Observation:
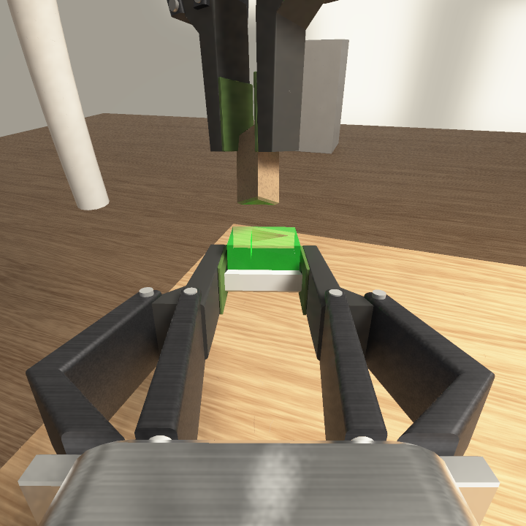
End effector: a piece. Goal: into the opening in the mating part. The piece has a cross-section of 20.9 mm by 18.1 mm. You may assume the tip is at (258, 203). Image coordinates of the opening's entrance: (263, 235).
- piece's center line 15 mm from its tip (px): (258, 171)
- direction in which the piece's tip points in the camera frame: [0.00, 1.00, 0.05]
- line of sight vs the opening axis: 72°
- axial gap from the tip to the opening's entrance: 16.0 mm
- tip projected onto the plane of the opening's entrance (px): (257, 235)
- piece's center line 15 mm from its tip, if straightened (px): (258, 170)

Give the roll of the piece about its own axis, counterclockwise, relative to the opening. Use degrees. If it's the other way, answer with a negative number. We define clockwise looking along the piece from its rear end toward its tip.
31

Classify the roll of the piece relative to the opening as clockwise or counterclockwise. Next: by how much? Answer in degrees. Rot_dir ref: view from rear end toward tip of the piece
31° counterclockwise

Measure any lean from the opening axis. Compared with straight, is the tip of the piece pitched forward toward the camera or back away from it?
The tip is pitched forward toward the camera.

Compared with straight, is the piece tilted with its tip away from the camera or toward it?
It's tilted with its tip toward the camera.
